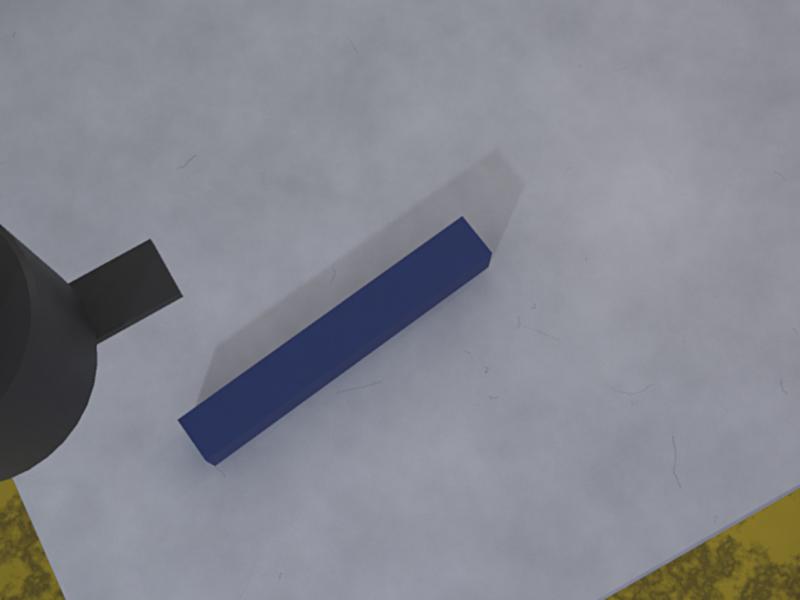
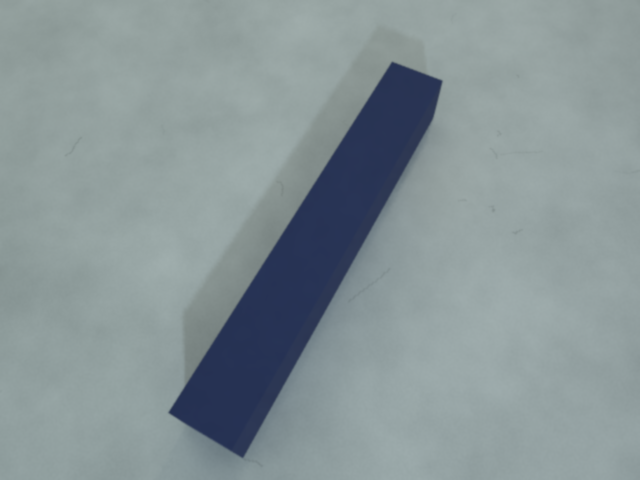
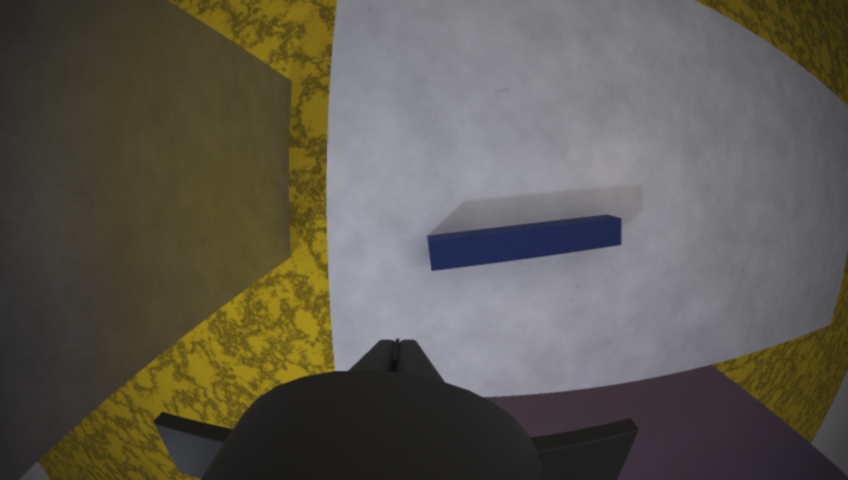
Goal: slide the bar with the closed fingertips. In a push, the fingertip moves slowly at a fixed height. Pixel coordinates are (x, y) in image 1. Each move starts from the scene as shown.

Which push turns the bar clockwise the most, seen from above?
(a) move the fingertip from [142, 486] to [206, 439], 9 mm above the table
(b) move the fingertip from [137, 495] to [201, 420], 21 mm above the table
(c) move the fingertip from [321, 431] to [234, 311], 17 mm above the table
(c)

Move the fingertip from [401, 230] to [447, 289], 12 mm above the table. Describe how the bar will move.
It slides, and turns clockwise by about 15° (seen from above).

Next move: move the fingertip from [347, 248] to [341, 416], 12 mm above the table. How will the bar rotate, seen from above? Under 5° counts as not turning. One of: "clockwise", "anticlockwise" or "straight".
clockwise

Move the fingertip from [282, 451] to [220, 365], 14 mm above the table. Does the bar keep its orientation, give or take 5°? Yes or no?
No

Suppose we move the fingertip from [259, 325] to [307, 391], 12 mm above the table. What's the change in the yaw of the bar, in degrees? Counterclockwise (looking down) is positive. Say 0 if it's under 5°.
19

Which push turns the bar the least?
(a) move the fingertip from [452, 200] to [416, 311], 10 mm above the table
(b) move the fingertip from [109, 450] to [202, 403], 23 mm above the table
(b)

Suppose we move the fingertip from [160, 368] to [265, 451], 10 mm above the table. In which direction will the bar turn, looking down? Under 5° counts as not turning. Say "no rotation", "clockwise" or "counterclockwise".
counterclockwise

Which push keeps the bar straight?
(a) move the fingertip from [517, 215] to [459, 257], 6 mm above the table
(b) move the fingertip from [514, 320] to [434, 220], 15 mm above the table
(a)

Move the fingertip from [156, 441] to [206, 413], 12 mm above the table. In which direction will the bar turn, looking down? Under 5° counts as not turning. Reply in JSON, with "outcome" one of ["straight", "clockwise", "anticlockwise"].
{"outcome": "straight"}

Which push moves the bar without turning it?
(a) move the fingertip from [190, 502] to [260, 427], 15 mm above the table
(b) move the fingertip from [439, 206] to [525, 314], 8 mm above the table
(a)
